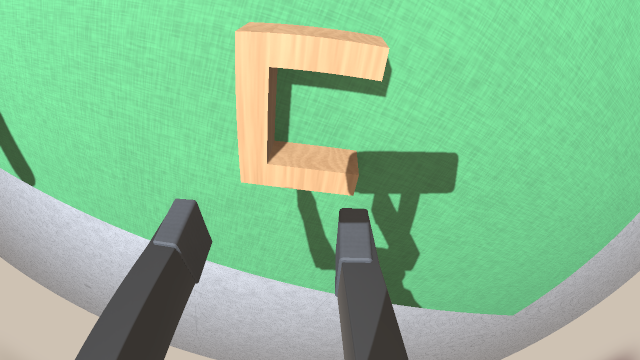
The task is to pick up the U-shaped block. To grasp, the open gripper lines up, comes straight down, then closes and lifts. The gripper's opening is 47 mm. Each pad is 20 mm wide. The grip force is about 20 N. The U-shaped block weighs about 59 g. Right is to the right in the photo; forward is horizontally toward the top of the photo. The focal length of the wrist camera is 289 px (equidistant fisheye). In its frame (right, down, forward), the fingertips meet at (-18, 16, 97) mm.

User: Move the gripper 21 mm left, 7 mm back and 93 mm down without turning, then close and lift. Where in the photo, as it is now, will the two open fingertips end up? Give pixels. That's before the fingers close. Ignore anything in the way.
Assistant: (228, 116) and (302, 117)

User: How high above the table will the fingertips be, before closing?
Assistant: 8 mm

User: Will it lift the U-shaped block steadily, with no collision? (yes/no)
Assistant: yes

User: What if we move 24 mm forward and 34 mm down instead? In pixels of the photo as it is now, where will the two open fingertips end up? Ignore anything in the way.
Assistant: (219, 116) and (339, 118)

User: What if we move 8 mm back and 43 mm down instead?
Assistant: (238, 166) and (336, 169)
